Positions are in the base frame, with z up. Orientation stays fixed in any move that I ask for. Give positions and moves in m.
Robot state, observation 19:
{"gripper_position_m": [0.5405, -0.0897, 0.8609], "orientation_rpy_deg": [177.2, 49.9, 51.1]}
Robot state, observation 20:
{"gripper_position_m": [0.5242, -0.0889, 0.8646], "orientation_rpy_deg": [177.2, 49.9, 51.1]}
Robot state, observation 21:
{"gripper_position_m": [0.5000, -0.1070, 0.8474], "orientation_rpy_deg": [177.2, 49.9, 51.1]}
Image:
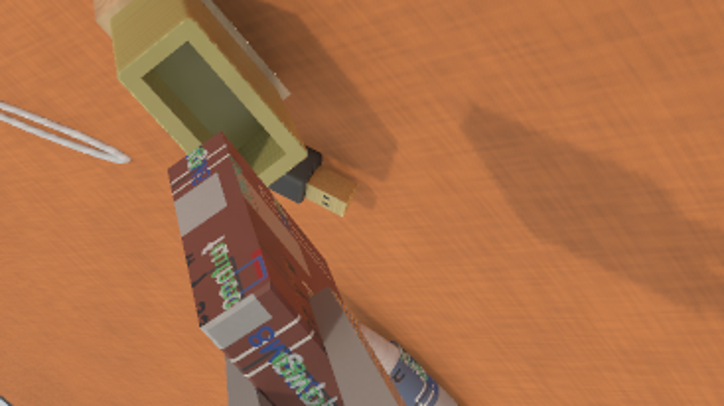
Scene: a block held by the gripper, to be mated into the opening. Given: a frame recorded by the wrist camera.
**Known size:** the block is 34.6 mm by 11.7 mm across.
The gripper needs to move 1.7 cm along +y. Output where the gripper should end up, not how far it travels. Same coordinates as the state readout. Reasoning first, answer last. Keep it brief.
Now at [0.5000, -0.1070, 0.8474]
Move by [0.0000, 0.0170, 0.0000]
x: 0.5000 + 0.0000 = 0.5000
y: -0.1070 + 0.0170 = -0.0900
z: 0.8474 + 0.0000 = 0.8474
So: [0.5000, -0.0900, 0.8474]

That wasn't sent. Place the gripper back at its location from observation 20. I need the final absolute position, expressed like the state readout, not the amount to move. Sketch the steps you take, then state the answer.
Now at [0.5000, -0.1070, 0.8474]
Move by [0.0242, 0.0181, 0.0172]
x: 0.5000 + 0.0242 = 0.5242
y: -0.1070 + 0.0181 = -0.0889
z: 0.8474 + 0.0172 = 0.8646
So: [0.5242, -0.0889, 0.8646]
